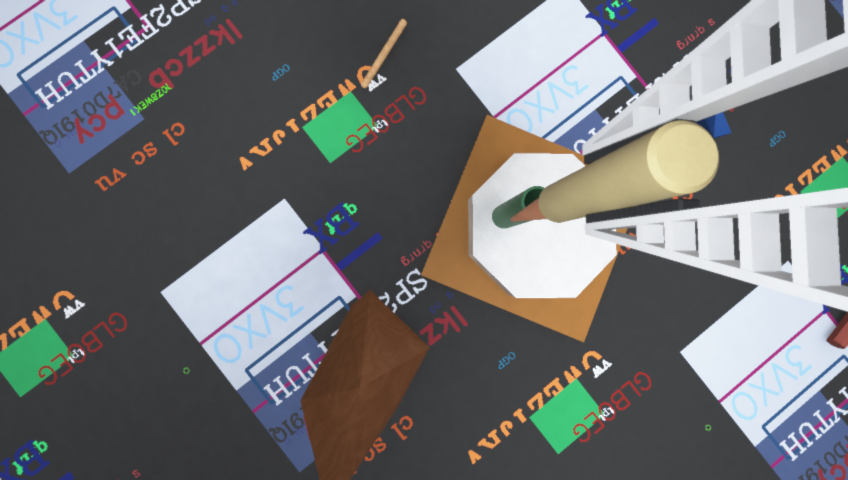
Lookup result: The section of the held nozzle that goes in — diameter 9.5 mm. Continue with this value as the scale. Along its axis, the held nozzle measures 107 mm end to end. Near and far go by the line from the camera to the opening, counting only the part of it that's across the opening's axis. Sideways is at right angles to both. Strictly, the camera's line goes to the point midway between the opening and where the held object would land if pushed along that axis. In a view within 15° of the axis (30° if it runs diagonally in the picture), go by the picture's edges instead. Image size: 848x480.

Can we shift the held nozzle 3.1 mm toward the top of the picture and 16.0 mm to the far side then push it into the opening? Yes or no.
Yes. It's already straight, so go ahead.
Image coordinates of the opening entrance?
(537, 202)
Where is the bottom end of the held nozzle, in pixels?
(512, 219)
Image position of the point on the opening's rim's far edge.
(550, 196)
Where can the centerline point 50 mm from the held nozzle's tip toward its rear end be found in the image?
(555, 203)
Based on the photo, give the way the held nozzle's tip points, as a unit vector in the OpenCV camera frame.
[-0.04, 0.05, 1.00]
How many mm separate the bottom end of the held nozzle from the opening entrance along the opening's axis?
6.9 mm
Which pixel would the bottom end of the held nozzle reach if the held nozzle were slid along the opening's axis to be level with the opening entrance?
(508, 221)
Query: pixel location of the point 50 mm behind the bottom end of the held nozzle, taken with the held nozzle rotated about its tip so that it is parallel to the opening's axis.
(555, 203)
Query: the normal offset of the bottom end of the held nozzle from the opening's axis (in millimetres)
16.3 mm
